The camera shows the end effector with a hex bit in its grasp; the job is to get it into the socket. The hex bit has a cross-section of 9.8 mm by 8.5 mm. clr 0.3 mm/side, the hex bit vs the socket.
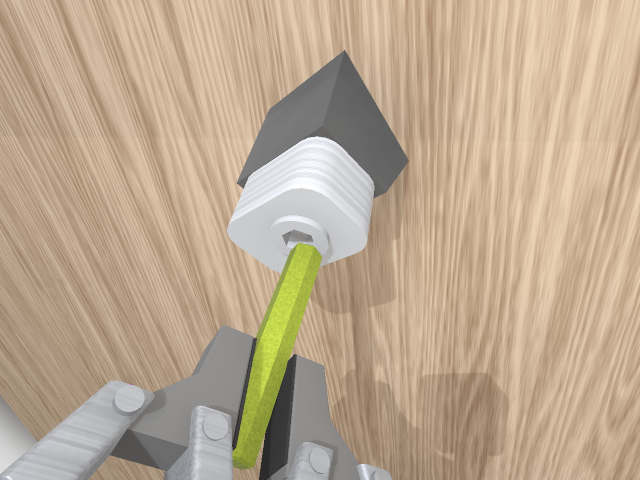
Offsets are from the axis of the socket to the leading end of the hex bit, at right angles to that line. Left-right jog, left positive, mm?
3.2 mm
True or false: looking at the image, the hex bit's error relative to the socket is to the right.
True
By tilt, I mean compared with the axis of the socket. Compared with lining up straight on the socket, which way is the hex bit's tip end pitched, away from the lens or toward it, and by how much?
Away from the lens, 3°
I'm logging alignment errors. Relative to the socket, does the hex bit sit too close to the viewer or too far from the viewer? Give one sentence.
It sits too far from the viewer.
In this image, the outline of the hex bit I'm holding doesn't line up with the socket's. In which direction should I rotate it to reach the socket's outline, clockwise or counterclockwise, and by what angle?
Clockwise, 17°.
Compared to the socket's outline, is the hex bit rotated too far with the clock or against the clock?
against
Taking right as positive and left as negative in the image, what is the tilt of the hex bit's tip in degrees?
5°
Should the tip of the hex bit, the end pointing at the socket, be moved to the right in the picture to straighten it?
No
